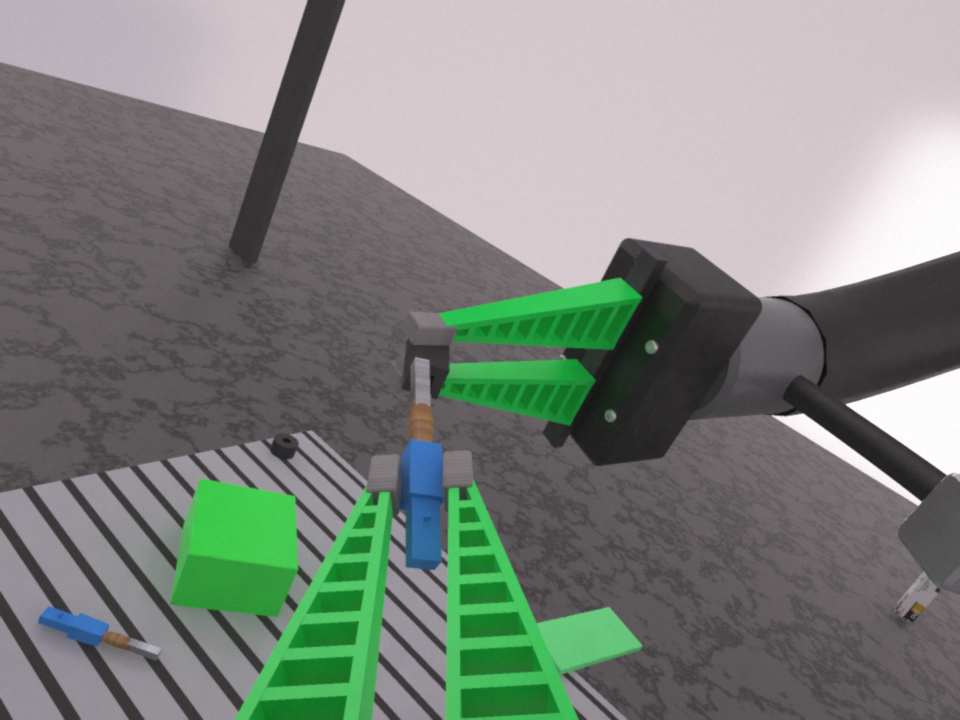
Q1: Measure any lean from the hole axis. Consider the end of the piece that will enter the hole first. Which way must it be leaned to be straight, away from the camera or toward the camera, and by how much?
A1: Away from the camera, 18°
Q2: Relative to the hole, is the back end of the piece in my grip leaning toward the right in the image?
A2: Yes
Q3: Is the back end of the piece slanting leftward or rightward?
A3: It slants rightward.
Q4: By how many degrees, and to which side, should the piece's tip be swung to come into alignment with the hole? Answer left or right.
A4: 3 degrees, right
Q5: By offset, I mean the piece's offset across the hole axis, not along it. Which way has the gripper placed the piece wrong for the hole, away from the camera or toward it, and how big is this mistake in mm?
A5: Toward the camera, 7.7 mm.
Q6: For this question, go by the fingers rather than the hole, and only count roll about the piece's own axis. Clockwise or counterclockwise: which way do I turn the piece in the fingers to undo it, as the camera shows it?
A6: counterclockwise
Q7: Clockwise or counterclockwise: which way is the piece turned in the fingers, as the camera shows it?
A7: clockwise
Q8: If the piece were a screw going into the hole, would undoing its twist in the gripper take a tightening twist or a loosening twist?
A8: It would take a loosening twist of 24 degrees.
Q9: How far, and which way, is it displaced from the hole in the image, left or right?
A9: 2.1 mm left
